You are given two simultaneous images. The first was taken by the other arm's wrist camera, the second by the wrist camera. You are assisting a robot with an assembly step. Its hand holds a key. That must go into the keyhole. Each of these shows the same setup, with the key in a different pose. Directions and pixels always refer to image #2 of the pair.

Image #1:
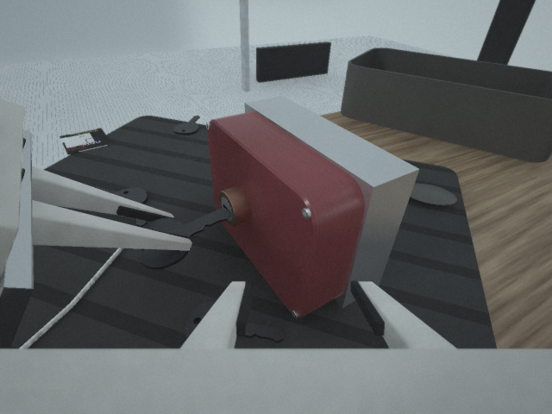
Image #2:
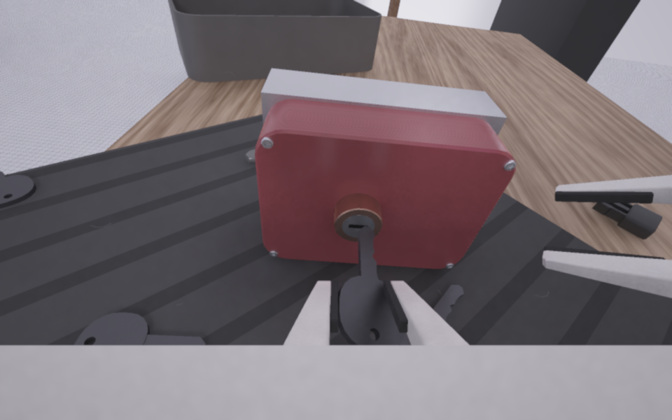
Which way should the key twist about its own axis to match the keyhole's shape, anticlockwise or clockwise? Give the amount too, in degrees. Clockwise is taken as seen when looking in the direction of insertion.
anticlockwise, 18.6°
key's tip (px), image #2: (366,227)
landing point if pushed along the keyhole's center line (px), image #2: (366,227)

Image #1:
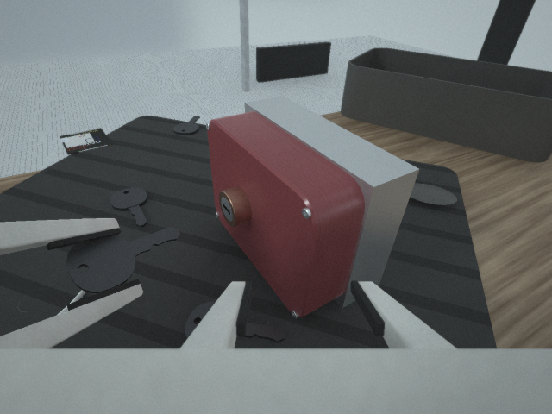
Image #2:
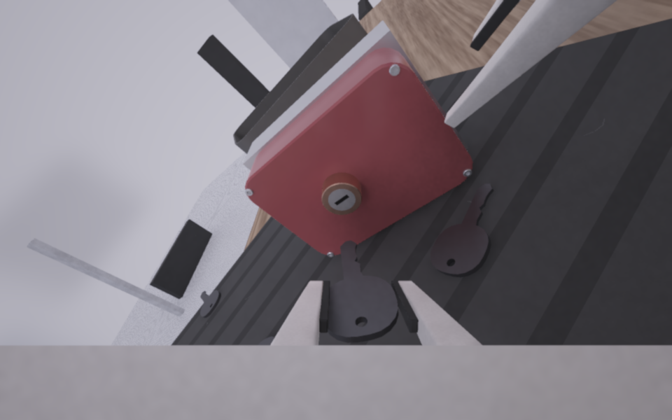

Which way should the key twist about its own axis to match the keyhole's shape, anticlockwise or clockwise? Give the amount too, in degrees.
anticlockwise, 30.5°
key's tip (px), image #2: (348,242)
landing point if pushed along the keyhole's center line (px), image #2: (347,204)

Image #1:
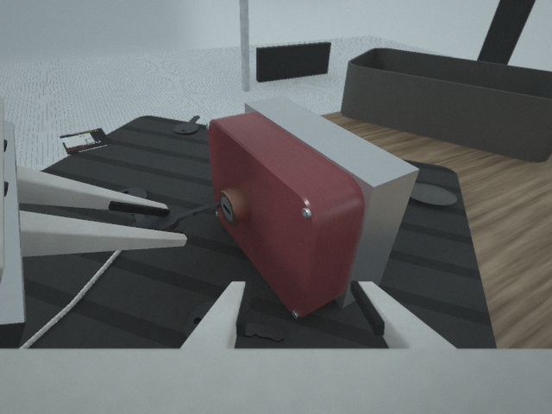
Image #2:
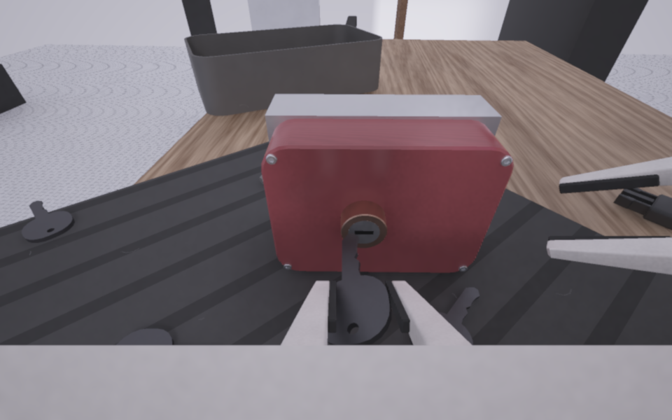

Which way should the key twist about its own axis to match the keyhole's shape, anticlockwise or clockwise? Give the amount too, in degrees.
clockwise, 21.5°
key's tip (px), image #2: (351,234)
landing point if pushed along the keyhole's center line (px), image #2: (351,232)
